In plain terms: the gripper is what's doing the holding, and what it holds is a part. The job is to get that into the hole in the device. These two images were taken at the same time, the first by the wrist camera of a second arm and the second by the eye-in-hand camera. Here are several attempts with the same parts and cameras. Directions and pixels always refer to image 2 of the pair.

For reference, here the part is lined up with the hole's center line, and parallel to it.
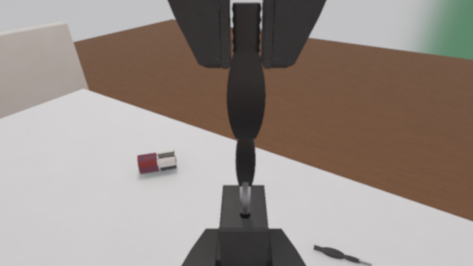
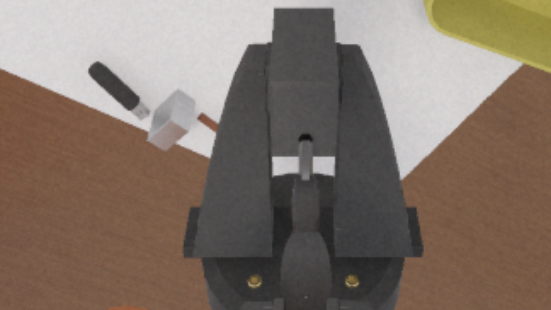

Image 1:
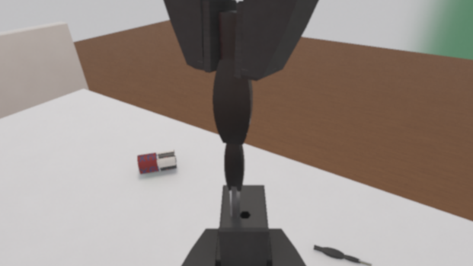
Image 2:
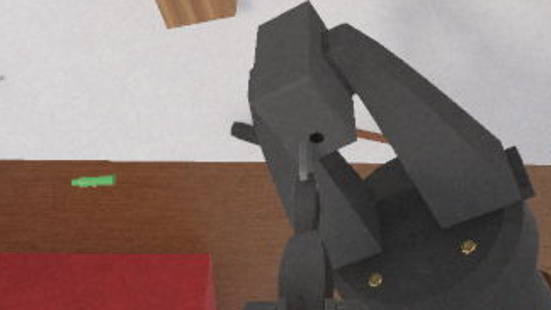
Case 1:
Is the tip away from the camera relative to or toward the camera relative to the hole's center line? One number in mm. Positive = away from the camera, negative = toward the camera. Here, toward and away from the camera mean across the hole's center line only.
2.0
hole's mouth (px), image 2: (316, 138)
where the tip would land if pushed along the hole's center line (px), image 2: (305, 144)
